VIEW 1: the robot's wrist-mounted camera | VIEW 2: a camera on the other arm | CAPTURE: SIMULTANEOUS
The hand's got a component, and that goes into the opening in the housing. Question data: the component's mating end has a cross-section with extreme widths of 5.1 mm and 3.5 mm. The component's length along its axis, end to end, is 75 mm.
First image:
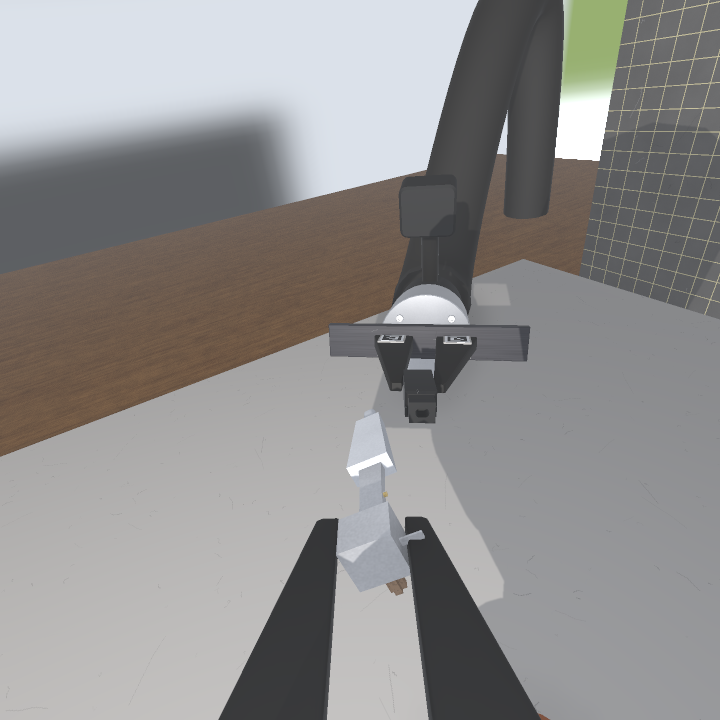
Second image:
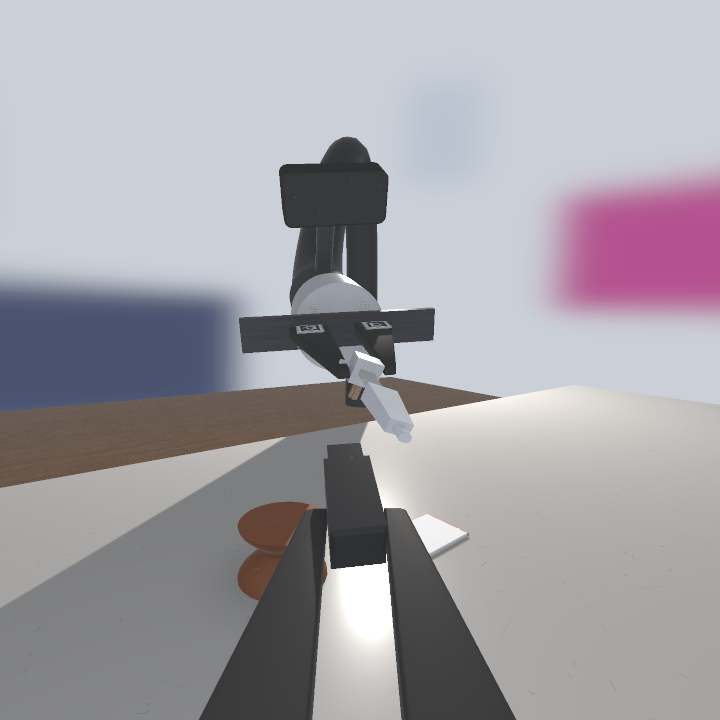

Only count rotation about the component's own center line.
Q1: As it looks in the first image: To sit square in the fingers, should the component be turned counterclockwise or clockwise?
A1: clockwise
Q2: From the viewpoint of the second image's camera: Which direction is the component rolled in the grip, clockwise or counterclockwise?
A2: clockwise
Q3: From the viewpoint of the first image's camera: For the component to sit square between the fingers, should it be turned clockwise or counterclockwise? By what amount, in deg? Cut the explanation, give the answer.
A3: clockwise, 24 degrees
